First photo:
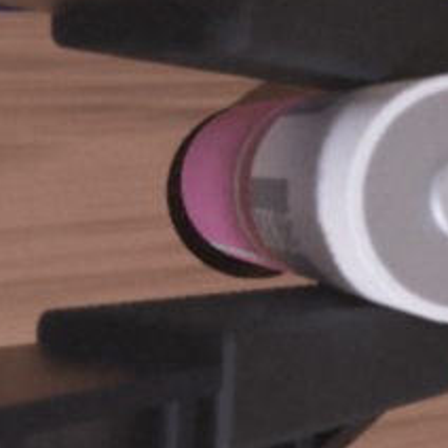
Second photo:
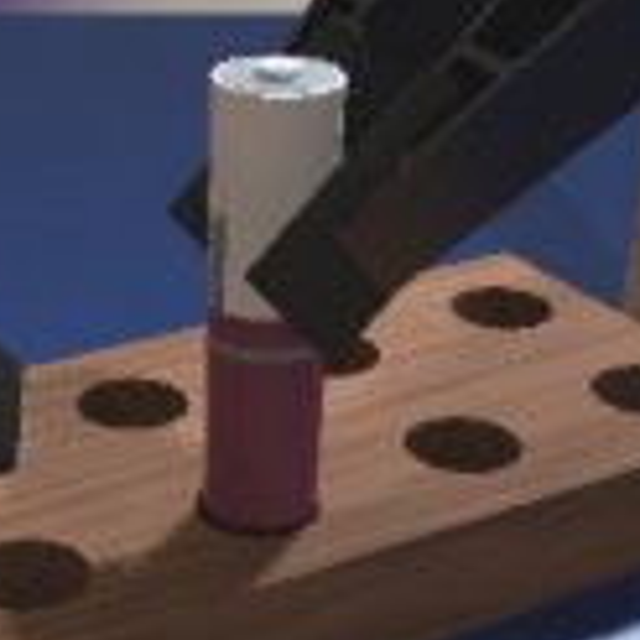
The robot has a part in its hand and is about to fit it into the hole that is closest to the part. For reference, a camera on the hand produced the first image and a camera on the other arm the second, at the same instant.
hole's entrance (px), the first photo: [256, 191]
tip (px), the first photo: [261, 182]
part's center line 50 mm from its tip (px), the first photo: [402, 193]
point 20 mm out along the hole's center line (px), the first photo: [301, 196]
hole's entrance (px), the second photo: [257, 505]
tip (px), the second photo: [259, 501]
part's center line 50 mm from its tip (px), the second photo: [273, 186]
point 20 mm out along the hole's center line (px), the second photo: [262, 390]
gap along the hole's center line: 1.4 mm
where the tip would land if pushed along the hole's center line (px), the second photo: [259, 508]
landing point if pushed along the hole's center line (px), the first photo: [258, 181]
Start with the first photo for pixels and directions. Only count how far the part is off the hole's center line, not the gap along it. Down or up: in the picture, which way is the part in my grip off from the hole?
up
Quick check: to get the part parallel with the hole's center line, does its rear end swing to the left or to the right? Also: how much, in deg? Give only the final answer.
0°
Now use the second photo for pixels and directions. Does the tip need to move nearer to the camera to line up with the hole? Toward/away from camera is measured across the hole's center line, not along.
no
